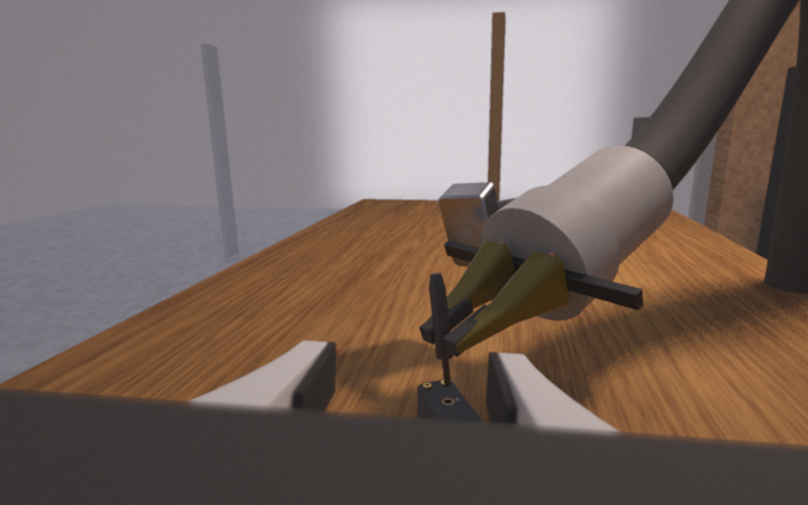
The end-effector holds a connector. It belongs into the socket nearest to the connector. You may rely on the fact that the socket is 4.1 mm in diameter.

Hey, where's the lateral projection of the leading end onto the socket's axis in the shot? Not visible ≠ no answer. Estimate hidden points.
[448, 385]
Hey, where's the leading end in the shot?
[447, 384]
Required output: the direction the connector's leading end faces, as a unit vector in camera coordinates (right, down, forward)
[0.11, 0.99, 0.10]
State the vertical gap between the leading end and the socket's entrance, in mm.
9.1 mm
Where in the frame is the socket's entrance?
[448, 401]
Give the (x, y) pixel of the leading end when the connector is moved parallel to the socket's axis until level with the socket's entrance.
[447, 400]
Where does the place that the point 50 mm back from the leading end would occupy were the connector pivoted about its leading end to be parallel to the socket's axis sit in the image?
[448, 289]
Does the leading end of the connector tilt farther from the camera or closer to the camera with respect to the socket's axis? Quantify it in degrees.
Closer, 9 degrees
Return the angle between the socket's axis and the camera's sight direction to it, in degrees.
58 degrees
